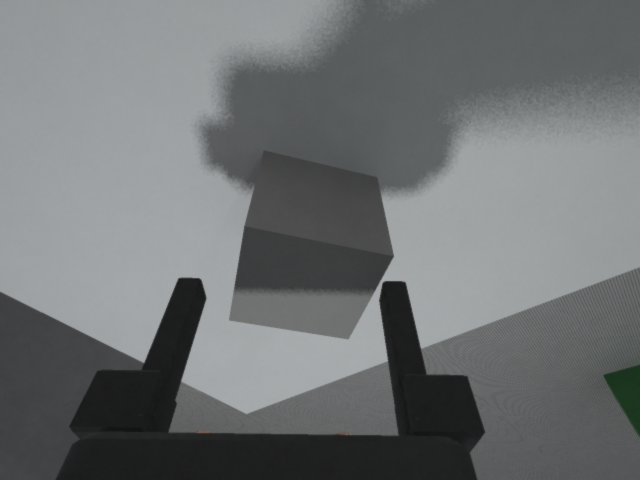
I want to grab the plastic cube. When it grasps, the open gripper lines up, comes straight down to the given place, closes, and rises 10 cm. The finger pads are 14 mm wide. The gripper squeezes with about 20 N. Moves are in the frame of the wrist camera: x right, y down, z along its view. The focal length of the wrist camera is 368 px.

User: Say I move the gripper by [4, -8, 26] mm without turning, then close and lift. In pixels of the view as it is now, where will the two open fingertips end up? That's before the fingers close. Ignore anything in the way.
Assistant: [229, 263] and [379, 265]

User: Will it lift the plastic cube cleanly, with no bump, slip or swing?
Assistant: Yes.

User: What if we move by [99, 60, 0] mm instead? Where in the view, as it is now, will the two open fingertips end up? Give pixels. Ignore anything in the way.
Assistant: [439, 428] and [614, 431]

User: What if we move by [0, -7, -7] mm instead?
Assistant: [199, 272] and [383, 275]
